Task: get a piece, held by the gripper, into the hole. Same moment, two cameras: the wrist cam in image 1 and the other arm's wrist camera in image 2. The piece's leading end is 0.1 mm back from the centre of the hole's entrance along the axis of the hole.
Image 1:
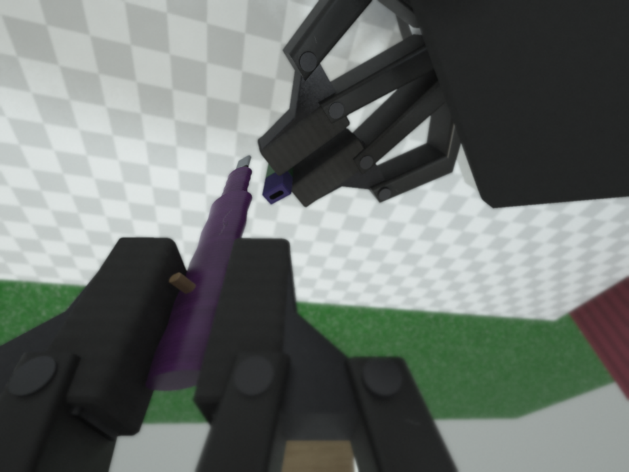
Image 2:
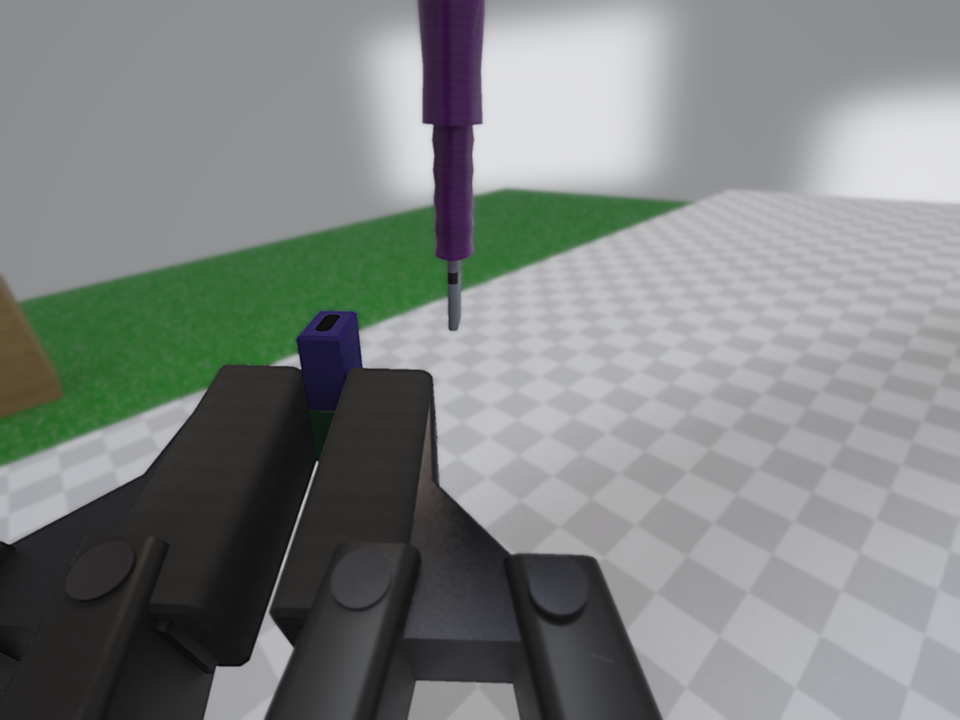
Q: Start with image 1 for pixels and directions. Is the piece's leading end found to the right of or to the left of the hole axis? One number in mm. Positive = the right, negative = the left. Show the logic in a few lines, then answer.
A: Leading end at [244, 159], hole at [276, 195]
Gap along the axis ≈ 0.1 mm
Pushed straight in, it lands at [244, 158]
Its miss has a component of 38.3 px to the left
Scale that way ≈ 3.33 px/mm
Offset = 38.3 / 3.33 = 11.5 mm
So: -11.5
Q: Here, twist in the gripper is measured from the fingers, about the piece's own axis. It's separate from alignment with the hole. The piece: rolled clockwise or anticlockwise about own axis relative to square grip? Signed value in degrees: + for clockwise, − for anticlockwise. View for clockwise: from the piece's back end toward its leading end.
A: -30
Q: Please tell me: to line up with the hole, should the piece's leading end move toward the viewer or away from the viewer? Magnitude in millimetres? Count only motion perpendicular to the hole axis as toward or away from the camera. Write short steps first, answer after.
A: Image 1: leading end at [244, 159], hole at [276, 195]
Image 2: leading end at [454, 324], hole at [327, 322]
Let g be the gap along the axis, d the offset away from image 1's camera, and s the offset to the right in image 1
s ≈ -11.5 mm
In image 1 it looks -8.9 mm out along the axis: 0.59 g + 0.8 d + 0.08 s = -8.9
In image 2 it looks -1.8 mm out along the axis: 0.93 g + 0.35 d - 0.14 s = -1.8
Solving: g = 0.1 mm, d = -10.1 mm
So: 10.1 mm away
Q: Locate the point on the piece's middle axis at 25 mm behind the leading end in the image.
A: [228, 213]
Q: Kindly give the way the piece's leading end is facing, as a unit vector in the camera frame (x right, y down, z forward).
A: [-0.01, -0.68, 0.73]
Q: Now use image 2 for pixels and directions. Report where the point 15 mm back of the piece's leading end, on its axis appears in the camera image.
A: [453, 193]
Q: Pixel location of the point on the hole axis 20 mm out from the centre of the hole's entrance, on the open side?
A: [302, 139]
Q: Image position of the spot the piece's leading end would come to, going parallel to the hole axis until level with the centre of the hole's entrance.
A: [454, 325]
